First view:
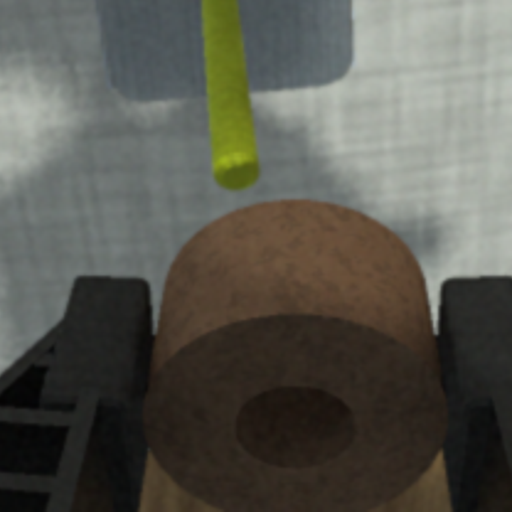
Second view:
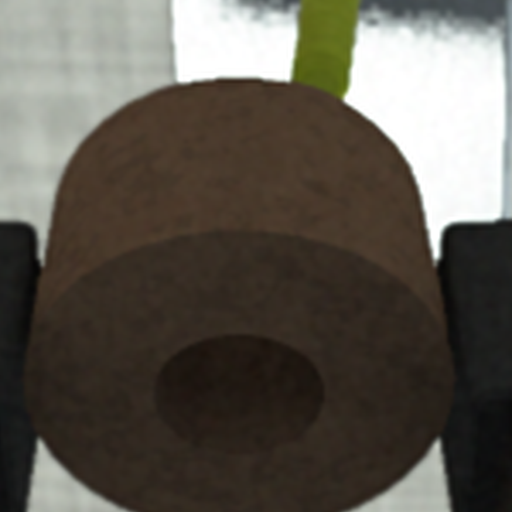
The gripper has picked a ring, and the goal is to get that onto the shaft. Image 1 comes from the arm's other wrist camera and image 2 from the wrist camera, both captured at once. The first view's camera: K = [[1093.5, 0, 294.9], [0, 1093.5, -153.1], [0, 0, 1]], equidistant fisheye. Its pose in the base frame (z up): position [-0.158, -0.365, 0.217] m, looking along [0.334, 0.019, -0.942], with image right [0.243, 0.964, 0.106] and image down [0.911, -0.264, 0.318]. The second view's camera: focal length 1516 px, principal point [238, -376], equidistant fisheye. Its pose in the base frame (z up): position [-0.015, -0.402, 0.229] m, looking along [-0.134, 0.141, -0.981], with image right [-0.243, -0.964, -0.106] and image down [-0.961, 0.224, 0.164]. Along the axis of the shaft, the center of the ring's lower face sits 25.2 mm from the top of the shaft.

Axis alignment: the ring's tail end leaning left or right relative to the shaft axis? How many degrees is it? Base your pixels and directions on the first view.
6 deg left
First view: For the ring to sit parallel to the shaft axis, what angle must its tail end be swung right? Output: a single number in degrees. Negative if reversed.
6
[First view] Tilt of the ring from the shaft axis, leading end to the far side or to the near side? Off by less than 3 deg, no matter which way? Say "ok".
far side
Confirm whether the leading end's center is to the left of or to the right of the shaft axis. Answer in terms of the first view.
right
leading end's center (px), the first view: [295, 306]
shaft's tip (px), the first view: [237, 177]
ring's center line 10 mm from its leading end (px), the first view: [295, 365]
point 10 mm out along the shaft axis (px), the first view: [242, 225]
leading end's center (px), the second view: [238, 228]
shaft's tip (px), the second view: [319, 86]
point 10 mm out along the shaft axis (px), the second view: [313, 138]
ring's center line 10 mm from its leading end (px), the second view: [238, 309]
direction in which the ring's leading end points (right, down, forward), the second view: [0.00, -0.24, 0.97]
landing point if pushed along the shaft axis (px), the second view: [267, 85]
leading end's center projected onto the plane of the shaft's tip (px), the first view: [274, 175]
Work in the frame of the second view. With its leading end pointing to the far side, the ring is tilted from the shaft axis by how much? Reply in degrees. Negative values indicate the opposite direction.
-4
